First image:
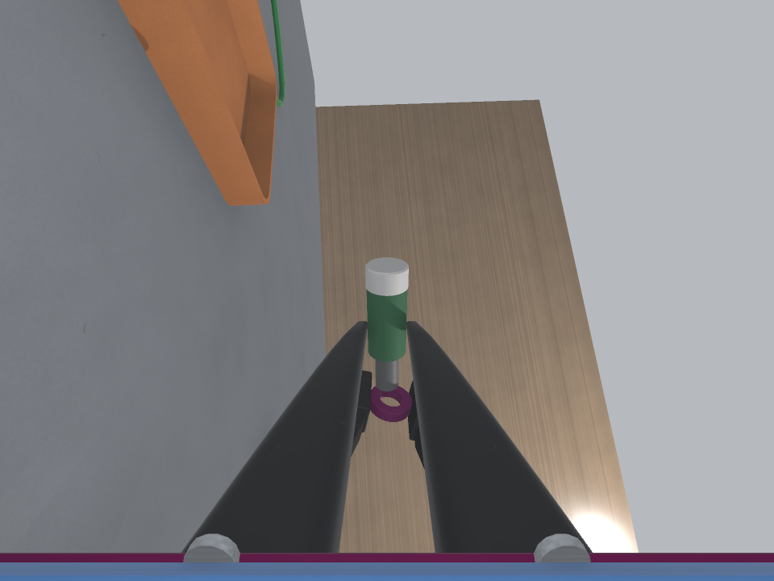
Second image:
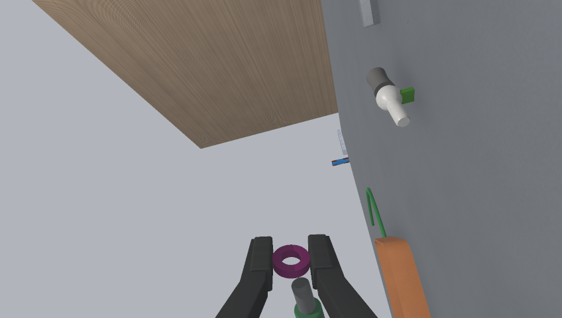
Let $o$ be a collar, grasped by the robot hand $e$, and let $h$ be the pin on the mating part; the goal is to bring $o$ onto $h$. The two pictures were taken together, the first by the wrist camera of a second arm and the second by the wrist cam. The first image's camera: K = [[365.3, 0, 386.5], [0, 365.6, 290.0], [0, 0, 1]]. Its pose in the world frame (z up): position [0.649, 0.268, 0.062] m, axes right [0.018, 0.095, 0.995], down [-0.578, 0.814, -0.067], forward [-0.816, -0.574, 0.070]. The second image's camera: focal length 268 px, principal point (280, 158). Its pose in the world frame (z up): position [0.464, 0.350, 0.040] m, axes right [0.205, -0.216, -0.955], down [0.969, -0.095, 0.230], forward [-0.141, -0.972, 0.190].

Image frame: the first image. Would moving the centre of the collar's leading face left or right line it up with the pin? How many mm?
left, 1.8 mm

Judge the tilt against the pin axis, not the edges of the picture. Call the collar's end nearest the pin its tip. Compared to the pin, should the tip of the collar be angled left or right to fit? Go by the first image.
Left.

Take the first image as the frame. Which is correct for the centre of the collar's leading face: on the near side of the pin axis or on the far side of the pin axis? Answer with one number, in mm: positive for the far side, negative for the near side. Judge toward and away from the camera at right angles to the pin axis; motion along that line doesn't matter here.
+3.2

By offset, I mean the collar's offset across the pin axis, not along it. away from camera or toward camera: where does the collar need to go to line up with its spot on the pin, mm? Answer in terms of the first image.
toward camera, 3.2 mm

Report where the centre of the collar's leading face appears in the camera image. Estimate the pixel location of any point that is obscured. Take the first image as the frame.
(391, 397)

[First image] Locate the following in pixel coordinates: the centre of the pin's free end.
(387, 386)

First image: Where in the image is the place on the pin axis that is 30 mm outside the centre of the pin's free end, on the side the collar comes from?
(387, 439)

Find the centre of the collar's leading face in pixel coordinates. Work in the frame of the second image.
(291, 264)

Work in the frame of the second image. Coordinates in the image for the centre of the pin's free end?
(299, 282)

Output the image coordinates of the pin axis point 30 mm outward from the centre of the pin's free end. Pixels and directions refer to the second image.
(284, 233)

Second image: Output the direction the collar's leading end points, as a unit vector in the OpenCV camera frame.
[0.05, 0.93, 0.36]

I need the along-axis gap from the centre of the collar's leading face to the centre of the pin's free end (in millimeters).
9.0 mm

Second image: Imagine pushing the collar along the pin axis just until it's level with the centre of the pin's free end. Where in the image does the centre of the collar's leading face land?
(295, 278)

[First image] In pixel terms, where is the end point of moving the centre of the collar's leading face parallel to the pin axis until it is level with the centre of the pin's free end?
(391, 380)
